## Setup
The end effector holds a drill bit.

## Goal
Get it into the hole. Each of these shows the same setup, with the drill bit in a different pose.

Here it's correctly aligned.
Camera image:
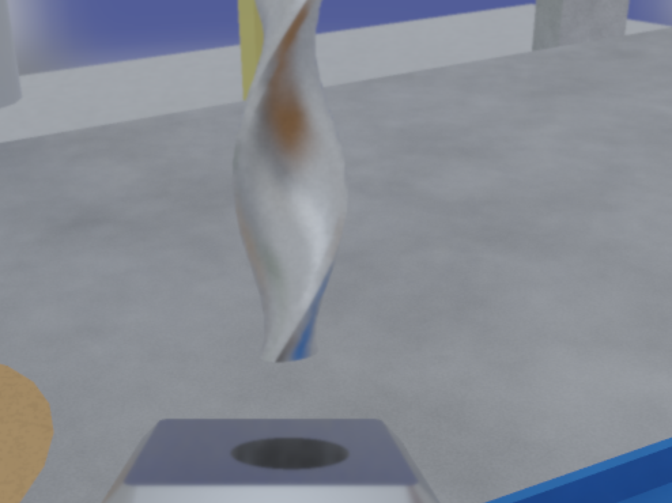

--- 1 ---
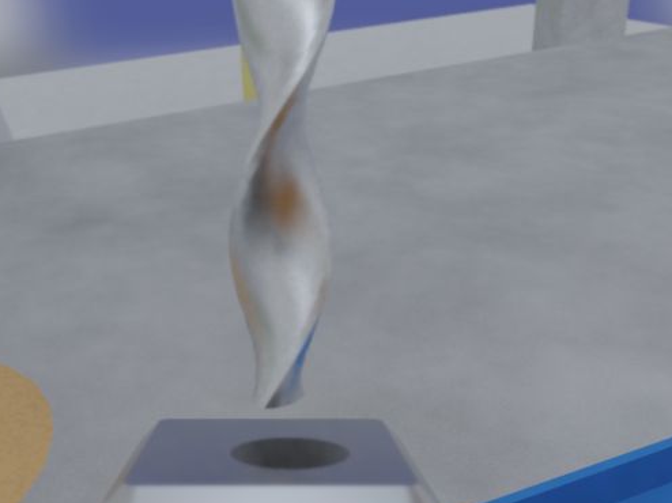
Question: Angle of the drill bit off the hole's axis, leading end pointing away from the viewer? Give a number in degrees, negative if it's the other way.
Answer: 1
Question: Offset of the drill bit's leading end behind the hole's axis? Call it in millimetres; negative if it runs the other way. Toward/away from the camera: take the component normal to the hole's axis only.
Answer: 10
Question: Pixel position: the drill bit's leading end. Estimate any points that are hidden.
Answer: (278, 397)
